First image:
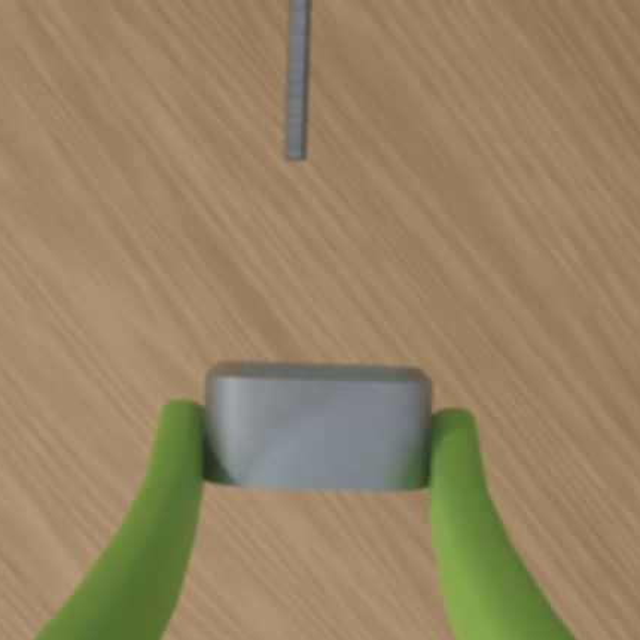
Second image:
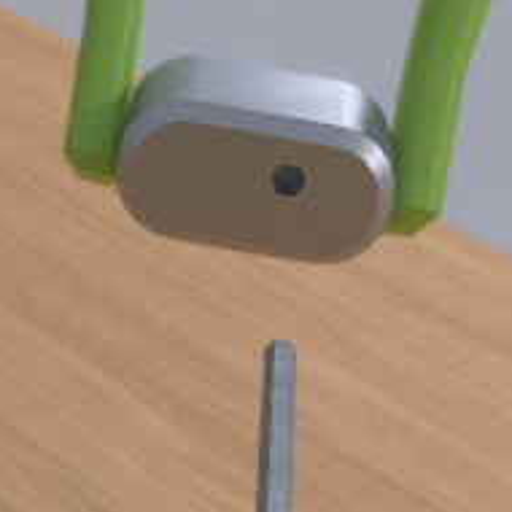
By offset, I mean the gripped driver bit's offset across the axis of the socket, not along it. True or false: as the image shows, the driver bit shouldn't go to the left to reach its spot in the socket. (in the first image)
True
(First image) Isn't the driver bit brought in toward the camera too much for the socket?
No
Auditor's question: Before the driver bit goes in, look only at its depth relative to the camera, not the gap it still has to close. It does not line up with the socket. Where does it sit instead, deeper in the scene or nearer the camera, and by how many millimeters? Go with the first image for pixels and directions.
Deeper in the scene, 6.7 mm
